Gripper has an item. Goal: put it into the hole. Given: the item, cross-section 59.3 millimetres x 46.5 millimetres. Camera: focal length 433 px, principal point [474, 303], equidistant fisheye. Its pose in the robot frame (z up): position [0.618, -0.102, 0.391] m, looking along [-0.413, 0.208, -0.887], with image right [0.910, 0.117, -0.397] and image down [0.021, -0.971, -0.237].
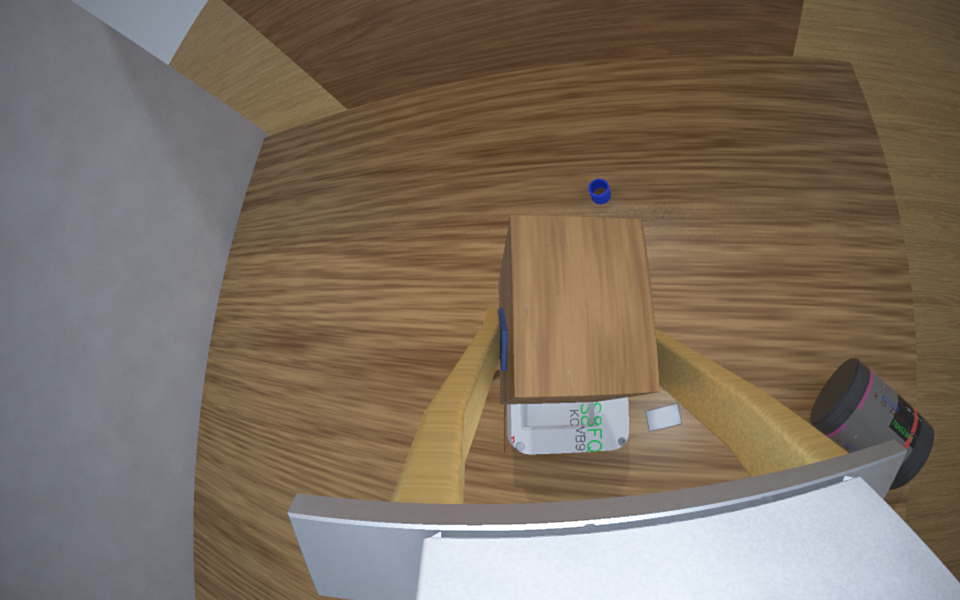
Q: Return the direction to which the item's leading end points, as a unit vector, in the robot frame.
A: [-0.39, -0.05, -0.92]
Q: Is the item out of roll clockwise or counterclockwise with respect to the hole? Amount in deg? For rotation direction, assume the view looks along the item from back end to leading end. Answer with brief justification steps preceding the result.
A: Across its leading end, its midline runs from [499, 341] to [594, 340]
Matched to the hole, that would run from [499, 341] to [594, 340]
So it's rolled about 0°
Answer: 0 degrees
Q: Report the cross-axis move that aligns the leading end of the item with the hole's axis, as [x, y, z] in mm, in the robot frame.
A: [20.4, -9.5, -8.2]
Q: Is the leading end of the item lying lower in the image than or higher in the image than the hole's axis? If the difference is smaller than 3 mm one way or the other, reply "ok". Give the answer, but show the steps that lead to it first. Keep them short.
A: Leading end at [547, 341], hole at [559, 380]
Gap along the axis ≈ 80.3 mm
Pushed straight in, it lands at [527, 362]
Its miss has a component of 18.1 px up in the image
Scale that way ≈ 1.51 px/mm
Offset = 18.1 / 1.51 = 12.0 mm
Answer: Higher
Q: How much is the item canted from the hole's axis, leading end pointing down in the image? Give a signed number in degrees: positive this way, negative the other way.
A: 0
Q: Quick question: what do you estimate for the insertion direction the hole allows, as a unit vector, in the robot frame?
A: [-0.39, -0.05, -0.92]
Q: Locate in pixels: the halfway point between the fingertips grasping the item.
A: [557, 325]
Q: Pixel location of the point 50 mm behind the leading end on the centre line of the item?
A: [570, 317]
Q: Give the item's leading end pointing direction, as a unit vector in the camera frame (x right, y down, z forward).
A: [0.00, 0.26, 0.97]
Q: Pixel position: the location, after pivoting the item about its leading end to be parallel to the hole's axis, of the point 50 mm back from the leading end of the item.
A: [570, 317]
